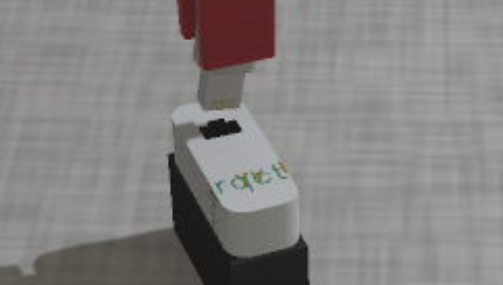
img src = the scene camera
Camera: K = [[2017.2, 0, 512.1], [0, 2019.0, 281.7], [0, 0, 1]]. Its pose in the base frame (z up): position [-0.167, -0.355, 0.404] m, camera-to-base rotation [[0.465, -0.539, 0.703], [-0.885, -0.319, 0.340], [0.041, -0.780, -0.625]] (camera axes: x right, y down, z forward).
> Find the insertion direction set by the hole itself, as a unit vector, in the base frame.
[0.00, 0.00, -1.00]
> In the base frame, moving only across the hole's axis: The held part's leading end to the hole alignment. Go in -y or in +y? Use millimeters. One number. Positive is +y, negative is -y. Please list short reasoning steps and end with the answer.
Move right ≈ 0.3 mm, along [0.59, -0.81, 0.00]
Move away from the camera ≈ -0.9 mm, along [0.81, 0.59, 0.00]
y: 0.3 × -0.81 + -0.9 × 0.59 = -0.8 mm
So: -0.8
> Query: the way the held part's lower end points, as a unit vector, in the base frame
[-0.08, 0.15, -0.99]
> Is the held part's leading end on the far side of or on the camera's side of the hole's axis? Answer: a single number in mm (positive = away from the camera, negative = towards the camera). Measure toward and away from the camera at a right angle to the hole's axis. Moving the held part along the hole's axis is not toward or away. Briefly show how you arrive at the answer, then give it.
Lower end at [218, 104], hole at [220, 129]
Gap along the axis ≈ 8.9 mm
Pushed straight in, it lands at [219, 128]
Its miss has a component of 1.6 px away from the camera
Scale that way ≈ 1.84 px/mm
Offset = 1.6 / 1.84 = 0.9 mm
So: 0.9
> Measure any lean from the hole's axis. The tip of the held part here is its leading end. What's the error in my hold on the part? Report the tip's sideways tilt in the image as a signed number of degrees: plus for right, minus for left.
-10°
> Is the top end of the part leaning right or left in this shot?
Right.
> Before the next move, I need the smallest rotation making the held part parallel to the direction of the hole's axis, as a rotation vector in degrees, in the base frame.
[-9, -5, 0]
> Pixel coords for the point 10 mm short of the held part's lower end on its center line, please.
[222, 76]
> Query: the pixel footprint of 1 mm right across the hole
3.3
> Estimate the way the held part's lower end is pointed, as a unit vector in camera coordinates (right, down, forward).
[-0.21, 0.77, 0.61]
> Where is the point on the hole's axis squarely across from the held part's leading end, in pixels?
[219, 105]
